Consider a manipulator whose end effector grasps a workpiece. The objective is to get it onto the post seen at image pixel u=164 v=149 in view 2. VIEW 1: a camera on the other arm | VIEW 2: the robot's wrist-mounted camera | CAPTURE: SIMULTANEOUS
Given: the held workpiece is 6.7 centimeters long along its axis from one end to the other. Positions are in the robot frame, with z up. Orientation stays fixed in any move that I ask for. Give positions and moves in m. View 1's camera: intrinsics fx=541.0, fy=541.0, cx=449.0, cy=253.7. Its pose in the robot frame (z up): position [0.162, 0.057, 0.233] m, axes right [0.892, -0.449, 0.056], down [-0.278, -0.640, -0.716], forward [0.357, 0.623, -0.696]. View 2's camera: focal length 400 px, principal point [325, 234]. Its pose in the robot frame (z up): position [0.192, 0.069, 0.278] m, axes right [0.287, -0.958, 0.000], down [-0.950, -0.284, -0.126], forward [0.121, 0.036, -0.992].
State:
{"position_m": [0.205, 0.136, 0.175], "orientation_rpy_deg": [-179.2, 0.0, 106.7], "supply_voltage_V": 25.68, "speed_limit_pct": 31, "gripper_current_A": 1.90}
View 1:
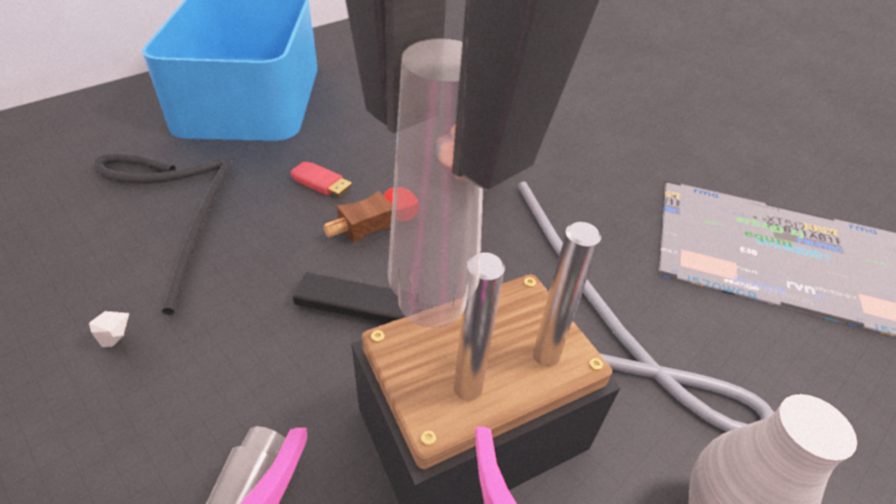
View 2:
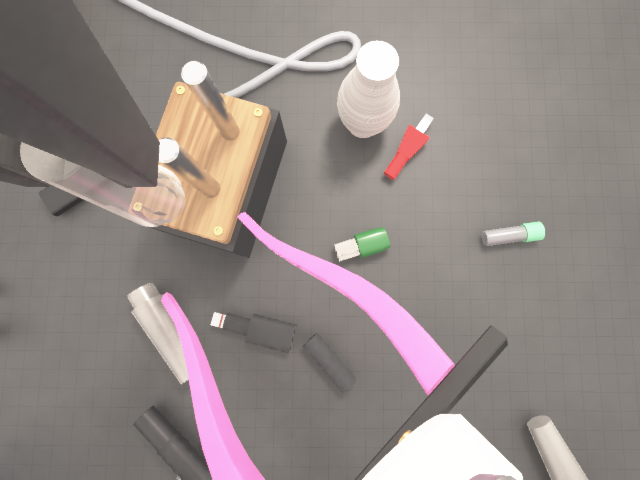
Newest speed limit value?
31%

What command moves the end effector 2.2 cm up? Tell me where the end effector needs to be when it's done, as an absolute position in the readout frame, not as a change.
[0.205, 0.136, 0.197]

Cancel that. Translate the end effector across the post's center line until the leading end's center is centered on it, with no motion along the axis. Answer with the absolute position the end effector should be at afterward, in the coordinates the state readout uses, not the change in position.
[0.225, 0.142, 0.175]
